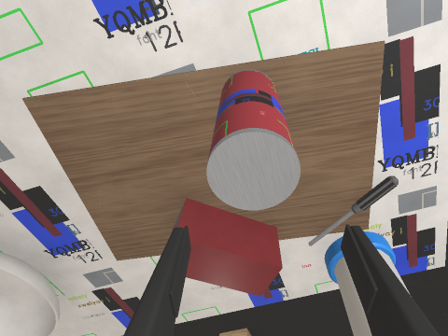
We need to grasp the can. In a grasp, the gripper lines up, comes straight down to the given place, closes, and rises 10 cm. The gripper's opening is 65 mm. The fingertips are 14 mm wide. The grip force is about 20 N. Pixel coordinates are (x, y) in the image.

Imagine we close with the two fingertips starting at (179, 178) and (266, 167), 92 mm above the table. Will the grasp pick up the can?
No.
